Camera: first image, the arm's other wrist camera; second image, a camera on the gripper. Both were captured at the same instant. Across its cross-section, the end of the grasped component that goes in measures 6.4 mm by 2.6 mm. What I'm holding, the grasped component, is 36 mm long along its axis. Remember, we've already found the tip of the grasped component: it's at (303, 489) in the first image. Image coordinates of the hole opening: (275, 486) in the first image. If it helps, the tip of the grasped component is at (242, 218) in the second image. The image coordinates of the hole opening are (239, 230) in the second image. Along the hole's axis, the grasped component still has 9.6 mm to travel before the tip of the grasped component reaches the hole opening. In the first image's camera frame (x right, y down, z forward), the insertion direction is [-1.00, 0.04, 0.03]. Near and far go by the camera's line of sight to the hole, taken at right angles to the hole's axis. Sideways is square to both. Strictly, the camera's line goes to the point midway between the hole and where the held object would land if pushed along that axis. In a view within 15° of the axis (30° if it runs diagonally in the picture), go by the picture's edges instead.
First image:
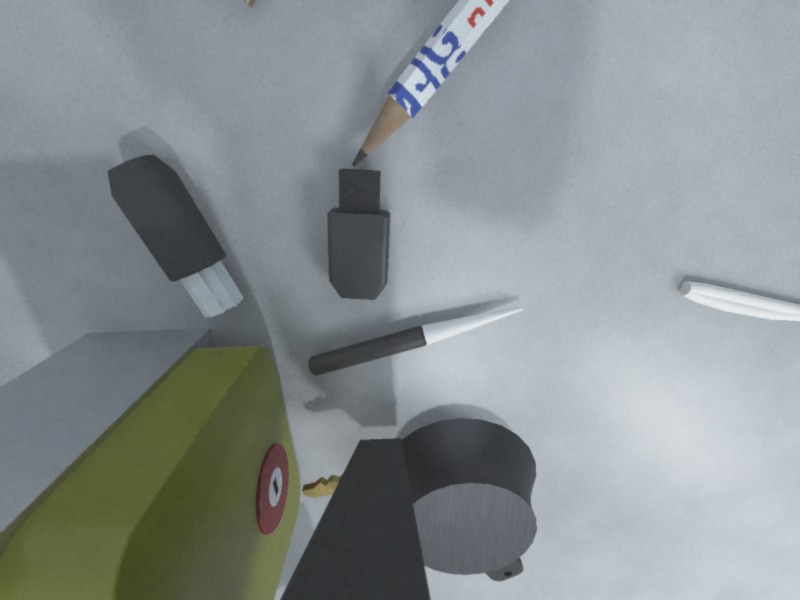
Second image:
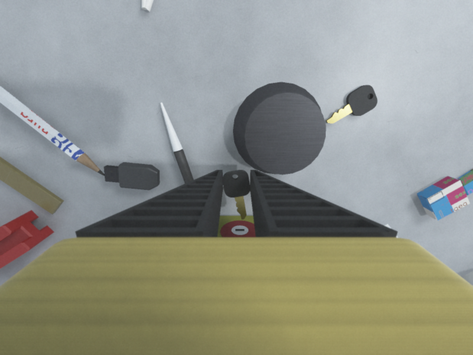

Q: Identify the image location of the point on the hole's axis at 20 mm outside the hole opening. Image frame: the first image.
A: (331, 484)

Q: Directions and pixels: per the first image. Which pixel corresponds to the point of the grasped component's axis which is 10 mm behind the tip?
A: (330, 485)

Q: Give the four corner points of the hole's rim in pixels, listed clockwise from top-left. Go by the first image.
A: (275, 476), (278, 489), (276, 496), (272, 483)

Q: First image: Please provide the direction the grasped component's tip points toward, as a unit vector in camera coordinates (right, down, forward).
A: [-0.98, 0.21, 0.08]

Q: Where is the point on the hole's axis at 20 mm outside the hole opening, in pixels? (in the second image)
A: (240, 205)

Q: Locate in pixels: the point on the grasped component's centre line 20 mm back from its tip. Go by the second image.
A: (238, 193)

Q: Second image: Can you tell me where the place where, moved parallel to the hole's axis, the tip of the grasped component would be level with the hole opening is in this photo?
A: (242, 230)

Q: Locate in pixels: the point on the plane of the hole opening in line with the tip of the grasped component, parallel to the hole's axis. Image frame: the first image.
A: (276, 490)

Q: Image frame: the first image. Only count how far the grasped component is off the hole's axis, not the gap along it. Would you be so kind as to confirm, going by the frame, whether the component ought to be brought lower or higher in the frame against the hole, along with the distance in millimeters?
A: Higher, 1.3 mm

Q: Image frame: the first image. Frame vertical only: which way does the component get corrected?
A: Toward the top

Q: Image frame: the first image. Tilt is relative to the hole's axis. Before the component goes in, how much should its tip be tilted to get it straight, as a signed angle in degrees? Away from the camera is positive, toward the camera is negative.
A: -7°

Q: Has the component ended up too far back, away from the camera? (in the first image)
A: Yes

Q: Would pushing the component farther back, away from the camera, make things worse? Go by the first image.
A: Yes

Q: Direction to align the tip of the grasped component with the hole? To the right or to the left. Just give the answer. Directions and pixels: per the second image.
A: left
